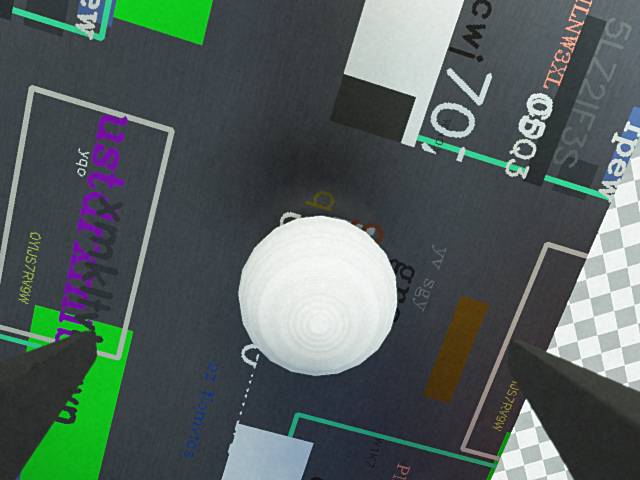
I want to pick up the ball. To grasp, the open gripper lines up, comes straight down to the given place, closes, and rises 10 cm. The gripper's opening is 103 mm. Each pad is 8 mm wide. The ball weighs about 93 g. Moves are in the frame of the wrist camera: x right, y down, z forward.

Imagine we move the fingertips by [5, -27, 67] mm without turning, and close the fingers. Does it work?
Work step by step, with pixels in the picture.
Open fingertips: [186, 235] and [459, 243]
Their height above the table: 53 mm
Way in: clear.
The fingers overlap it by 3 mm from their tips.
They meet a corner or a slope.
That's too steep for friction to hold.
Answer: No

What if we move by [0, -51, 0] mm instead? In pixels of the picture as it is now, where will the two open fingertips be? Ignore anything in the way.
[96, 139] and [508, 152]

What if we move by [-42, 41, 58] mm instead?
[50, 424] and [336, 429]
